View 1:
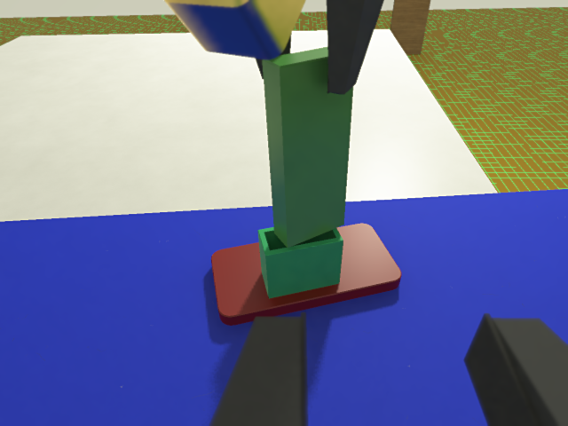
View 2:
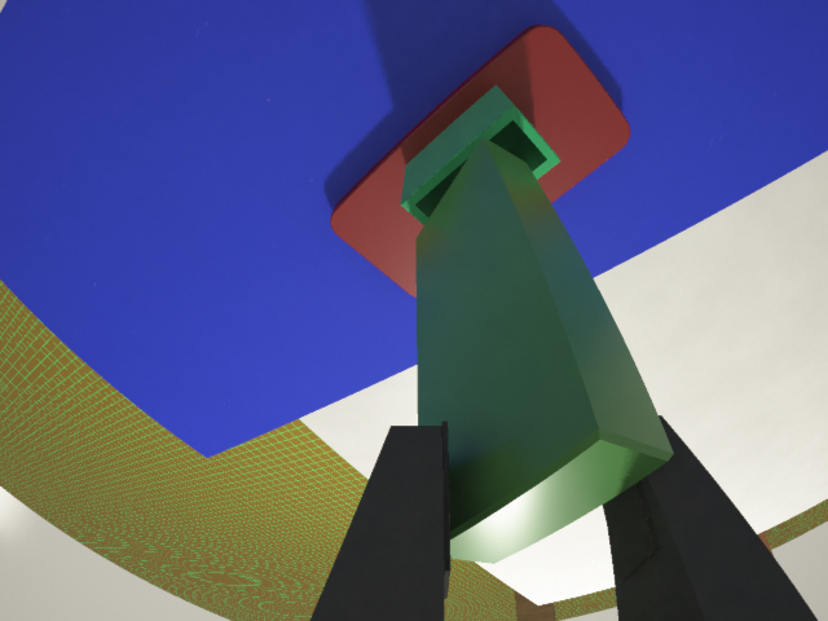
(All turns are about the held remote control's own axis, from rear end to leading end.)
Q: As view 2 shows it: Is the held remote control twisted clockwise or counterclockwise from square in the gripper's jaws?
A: clockwise
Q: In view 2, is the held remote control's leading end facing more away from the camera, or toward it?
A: away
